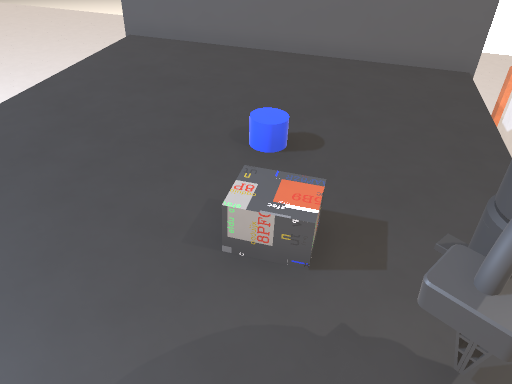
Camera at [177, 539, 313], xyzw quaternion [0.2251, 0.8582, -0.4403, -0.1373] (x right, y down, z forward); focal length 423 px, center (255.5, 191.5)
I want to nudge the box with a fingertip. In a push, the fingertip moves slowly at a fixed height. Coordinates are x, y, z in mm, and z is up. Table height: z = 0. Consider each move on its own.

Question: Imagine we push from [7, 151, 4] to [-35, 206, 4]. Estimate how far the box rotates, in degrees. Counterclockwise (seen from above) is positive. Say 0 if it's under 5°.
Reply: -21

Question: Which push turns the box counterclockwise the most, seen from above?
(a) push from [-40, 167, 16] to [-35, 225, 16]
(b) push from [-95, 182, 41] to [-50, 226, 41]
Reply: (a)

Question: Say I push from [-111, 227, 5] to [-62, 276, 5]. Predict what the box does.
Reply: It slides, and turns clockwise by about 35° (seen from above).

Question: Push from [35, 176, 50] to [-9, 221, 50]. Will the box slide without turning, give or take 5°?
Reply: Yes

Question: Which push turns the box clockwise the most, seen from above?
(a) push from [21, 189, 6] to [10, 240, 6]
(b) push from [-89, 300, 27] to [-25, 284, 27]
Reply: (b)
